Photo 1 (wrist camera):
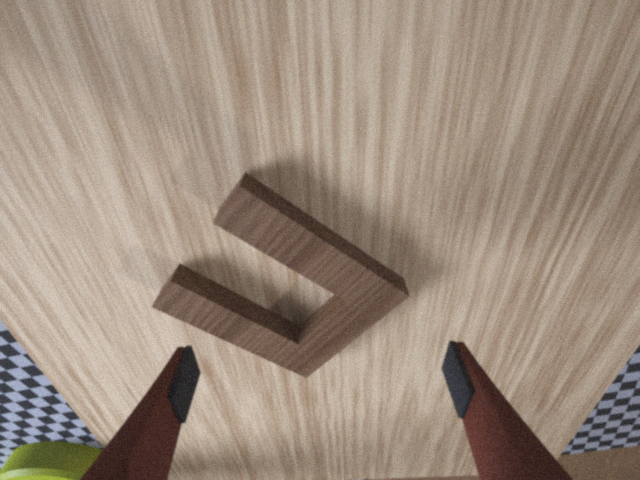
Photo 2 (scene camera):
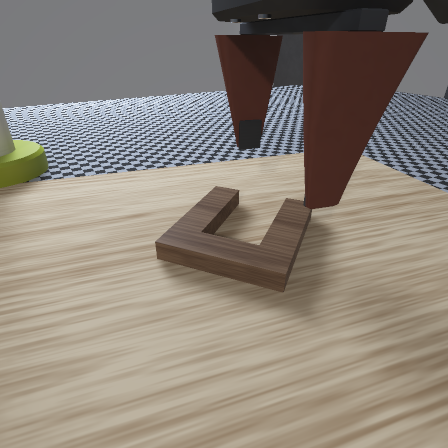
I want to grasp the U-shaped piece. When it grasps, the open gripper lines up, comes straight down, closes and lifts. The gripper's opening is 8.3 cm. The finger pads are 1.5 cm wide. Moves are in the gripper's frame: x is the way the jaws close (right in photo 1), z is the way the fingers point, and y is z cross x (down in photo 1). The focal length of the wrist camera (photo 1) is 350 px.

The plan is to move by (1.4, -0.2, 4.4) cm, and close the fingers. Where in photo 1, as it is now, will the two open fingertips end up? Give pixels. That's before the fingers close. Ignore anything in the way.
(256, 269) and (447, 265)

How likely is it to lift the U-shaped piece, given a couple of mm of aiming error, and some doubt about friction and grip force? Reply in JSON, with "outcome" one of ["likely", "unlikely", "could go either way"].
{"outcome": "likely"}
